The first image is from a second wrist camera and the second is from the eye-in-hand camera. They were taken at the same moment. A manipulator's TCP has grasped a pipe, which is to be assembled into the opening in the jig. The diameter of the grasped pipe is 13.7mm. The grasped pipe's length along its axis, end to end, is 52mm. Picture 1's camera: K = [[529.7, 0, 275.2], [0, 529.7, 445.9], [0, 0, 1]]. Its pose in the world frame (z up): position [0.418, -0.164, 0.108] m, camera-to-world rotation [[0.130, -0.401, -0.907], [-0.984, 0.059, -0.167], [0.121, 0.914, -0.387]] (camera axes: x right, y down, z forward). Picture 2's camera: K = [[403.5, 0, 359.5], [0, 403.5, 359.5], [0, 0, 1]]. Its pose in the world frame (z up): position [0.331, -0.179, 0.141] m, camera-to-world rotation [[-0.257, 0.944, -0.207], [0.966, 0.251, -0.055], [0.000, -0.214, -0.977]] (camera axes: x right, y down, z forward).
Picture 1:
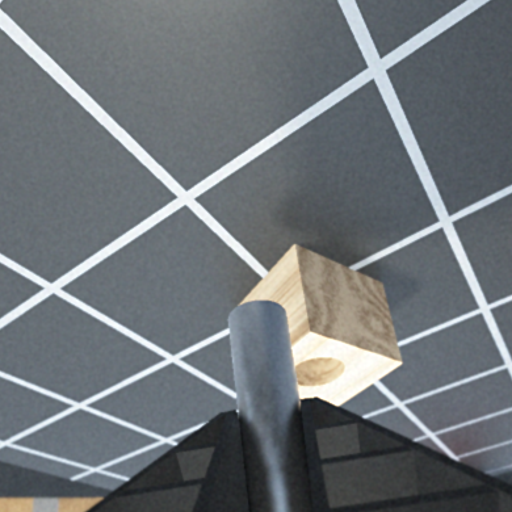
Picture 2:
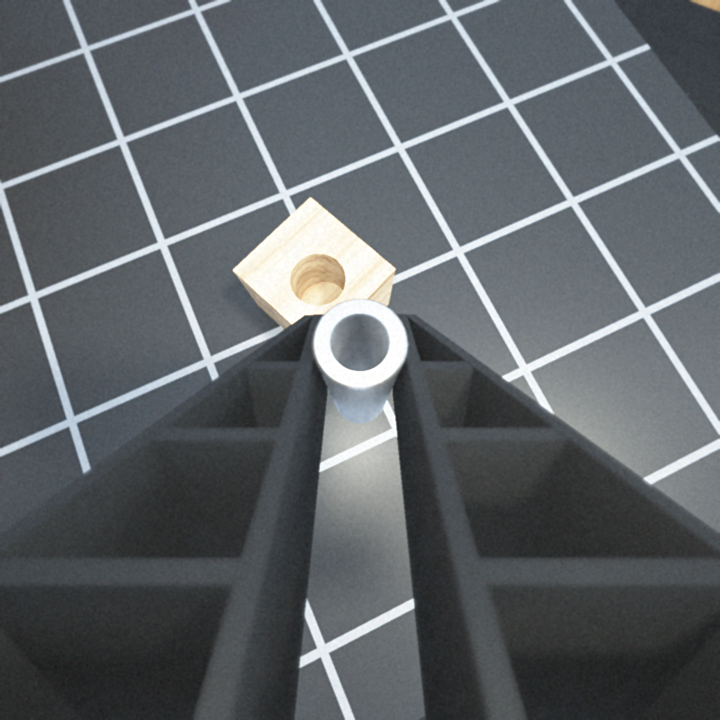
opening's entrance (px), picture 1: (317, 372)
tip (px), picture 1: (257, 318)
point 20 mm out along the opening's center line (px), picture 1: (327, 434)
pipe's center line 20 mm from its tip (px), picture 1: (267, 395)
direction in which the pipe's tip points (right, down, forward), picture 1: [-0.13, -0.92, 0.36]
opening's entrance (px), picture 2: (317, 279)
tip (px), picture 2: (360, 397)
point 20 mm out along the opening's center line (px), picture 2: (309, 246)
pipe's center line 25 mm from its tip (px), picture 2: (360, 379)
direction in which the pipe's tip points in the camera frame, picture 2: [0.00, 0.24, 0.97]
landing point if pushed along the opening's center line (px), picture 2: (360, 399)
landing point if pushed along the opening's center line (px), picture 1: (255, 305)

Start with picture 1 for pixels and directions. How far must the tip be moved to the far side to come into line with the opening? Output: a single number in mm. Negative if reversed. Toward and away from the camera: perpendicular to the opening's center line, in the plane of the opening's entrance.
35

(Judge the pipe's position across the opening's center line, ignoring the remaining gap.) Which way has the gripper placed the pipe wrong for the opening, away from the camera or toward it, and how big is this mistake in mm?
Toward the camera, 35 mm.

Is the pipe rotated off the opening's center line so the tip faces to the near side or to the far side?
near side

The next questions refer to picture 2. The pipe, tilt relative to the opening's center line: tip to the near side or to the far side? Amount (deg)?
2 deg to the near side

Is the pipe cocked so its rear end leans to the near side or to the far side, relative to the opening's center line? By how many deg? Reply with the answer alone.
2 deg to the far side

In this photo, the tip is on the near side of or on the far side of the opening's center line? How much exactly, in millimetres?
37 mm to the near side

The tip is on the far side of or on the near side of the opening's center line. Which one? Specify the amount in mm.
37 mm to the near side

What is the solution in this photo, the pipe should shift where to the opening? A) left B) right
A
